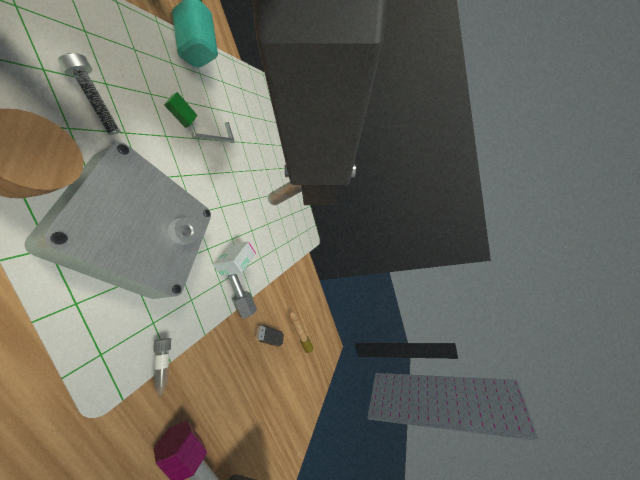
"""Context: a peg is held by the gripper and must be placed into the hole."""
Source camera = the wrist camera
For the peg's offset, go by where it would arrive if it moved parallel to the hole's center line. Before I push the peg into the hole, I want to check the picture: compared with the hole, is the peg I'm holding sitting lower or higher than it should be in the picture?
higher
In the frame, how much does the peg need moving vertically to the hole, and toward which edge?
4.1 mm, toward the bottom edge
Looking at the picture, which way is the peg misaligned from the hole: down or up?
Up
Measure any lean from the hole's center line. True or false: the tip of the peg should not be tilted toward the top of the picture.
False
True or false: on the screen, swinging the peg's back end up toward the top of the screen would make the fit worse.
True
